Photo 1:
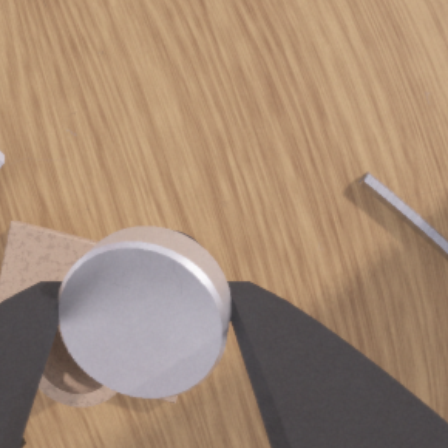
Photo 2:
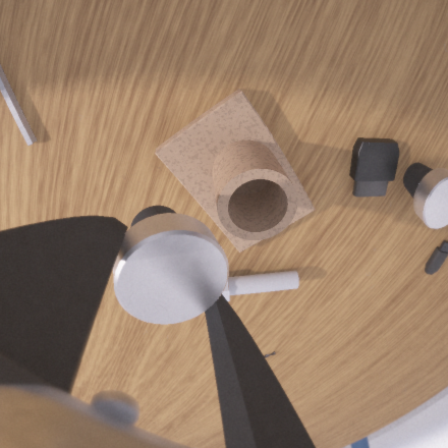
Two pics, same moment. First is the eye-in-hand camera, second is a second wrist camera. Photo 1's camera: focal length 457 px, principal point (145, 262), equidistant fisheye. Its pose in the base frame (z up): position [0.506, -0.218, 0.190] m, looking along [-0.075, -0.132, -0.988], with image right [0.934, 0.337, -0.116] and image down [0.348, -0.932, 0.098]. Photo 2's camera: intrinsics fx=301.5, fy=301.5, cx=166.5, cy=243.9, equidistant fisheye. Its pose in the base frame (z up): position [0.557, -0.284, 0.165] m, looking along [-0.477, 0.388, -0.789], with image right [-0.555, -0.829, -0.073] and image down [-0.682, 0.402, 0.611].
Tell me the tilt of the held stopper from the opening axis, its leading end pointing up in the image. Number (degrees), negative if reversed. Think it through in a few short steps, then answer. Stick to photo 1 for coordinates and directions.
Leading end at (170, 267)
30 mm back along its center line: (145, 313)
If it were straight, that would be at (162, 282)
The difference has a component of 32.4 px down in the image
At about 4.45 px/mm, that's 32.4 / 4.45 = 7.3 mm
Its tail end leans asin(7.3 / 30) = 14° that way, so its leading end points up in the image
Final answer: 14

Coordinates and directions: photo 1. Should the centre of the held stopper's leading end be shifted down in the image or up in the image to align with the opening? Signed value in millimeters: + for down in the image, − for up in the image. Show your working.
Leading end at (170, 267), opening at (74, 355)
Gap along the axis ≈ 12.5 mm
Pushed straight in, it lands at (173, 263)
Its miss has a component of 95.8 px up in the image
Scale that way ≈ 3.06 px/mm
Offset = 95.8 / 3.06 = 31.3 mm
Final answer: 31.3

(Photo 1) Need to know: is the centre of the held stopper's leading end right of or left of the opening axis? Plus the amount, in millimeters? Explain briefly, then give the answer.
Leading end at (170, 267), opening at (74, 355)
Gap along the axis ≈ 12.5 mm
Pushed straight in, it lands at (173, 263)
Its miss has a component of 99.8 px right
Scale that way ≈ 3.09 px/mm
Offset = 99.8 / 3.09 = 32.3 mm
Final answer: 32.3 mm right

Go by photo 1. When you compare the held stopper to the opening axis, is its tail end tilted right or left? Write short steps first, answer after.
Leading end at (170, 267)
30 mm back along its center line: (145, 313)
If it were straight, that would be at (162, 282)
The difference has a component of 17.3 px left
At about 4.5 px/mm, that's 17.3 / 4.5 = 3.8 mm
Its tail end leans asin(3.8 / 30) = 7° that way, so its leading end points right
Final answer: left
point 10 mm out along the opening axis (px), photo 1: (66, 364)
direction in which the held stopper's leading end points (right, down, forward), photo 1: [0.24, -0.33, 0.91]
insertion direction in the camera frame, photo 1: [0.12, -0.10, 0.99]
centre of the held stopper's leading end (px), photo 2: (156, 229)
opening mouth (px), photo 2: (258, 207)
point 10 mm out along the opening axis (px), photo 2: (262, 219)
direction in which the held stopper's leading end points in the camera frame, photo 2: [-0.18, -0.50, 0.85]
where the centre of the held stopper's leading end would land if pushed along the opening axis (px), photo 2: (159, 213)

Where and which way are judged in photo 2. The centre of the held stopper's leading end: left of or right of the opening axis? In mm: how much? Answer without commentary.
44.9 mm left
